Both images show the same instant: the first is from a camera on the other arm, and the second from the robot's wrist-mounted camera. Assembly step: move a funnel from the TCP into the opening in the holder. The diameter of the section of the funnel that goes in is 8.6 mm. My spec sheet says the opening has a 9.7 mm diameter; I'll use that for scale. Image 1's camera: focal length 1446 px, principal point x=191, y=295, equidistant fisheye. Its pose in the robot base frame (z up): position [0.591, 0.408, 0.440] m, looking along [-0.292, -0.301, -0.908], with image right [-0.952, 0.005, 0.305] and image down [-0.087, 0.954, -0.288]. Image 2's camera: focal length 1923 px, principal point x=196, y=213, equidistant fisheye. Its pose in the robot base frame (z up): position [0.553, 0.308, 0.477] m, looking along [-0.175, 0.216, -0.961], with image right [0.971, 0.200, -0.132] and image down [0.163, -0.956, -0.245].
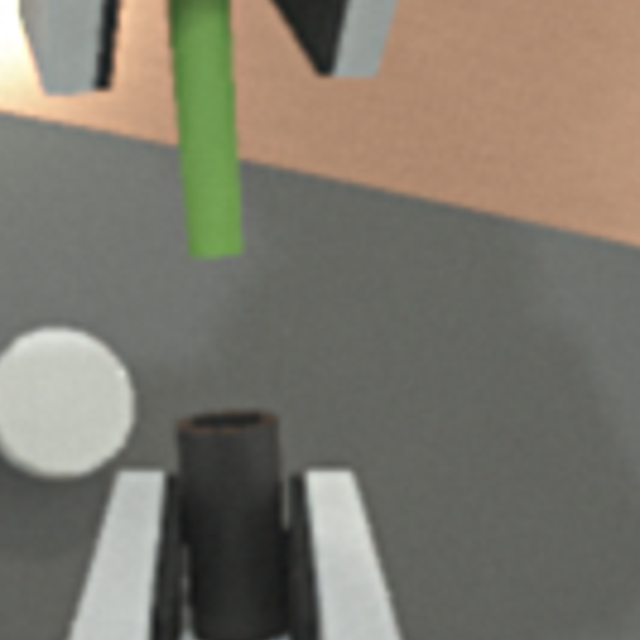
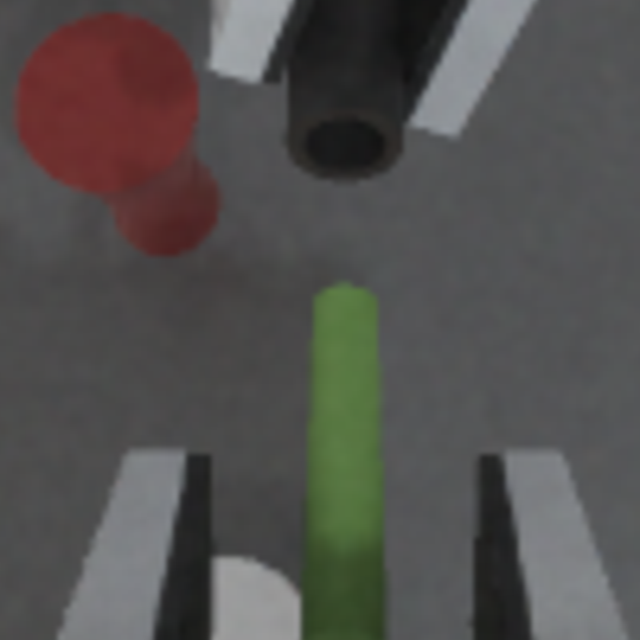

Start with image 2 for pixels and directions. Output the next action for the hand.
It's lined up and straight, so push it straight in.
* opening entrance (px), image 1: x=226, y=420
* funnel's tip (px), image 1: x=215, y=253
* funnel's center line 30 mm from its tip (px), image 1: x=199, y=19
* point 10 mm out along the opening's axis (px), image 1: x=221, y=345
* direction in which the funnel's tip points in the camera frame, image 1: [0.07, 0.99, 0.13]
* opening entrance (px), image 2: x=345, y=145
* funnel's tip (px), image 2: x=345, y=303
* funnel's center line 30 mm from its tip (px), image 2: x=344, y=553
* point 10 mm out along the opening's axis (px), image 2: x=345, y=215
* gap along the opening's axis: 21.9 mm
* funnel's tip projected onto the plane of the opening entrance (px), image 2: x=345, y=145
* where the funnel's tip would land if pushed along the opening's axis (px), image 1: x=226, y=420
